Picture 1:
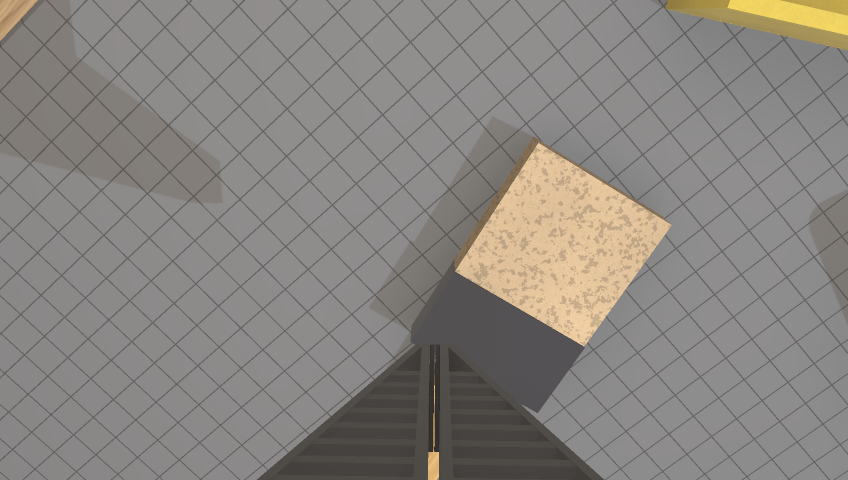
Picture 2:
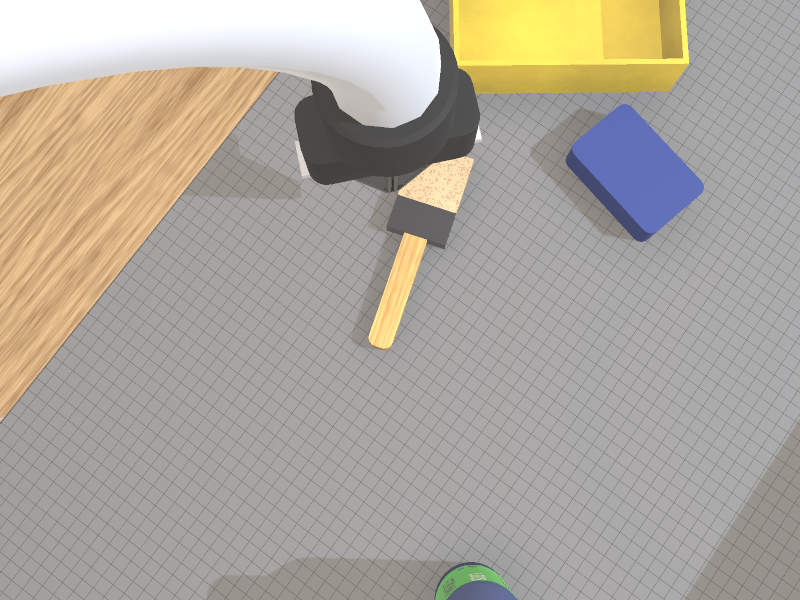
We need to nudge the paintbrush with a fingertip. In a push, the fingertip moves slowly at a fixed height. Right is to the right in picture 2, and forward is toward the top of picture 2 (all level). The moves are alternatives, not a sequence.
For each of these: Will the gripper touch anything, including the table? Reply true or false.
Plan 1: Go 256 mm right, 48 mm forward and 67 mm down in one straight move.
true
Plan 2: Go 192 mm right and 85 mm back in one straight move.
false
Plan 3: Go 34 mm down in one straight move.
false
